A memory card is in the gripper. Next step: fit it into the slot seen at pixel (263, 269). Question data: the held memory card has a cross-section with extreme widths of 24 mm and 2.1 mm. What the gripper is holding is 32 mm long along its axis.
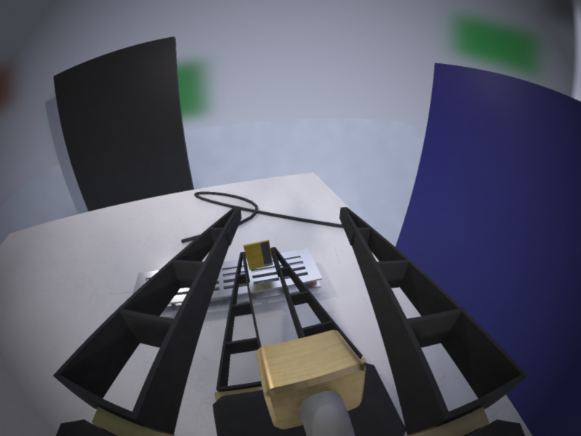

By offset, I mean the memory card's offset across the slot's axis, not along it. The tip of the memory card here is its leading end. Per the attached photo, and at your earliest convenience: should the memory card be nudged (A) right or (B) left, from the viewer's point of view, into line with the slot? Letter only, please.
A
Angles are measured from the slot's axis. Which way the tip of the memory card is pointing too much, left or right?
It points too much to the right.
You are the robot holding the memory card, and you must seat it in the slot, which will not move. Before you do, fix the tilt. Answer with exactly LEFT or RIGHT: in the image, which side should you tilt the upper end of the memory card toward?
RIGHT
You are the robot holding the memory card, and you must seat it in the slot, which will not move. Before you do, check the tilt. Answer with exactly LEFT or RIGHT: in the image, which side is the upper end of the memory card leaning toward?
LEFT
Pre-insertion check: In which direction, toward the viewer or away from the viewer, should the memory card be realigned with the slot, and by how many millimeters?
Away from the viewer, 8.2 mm
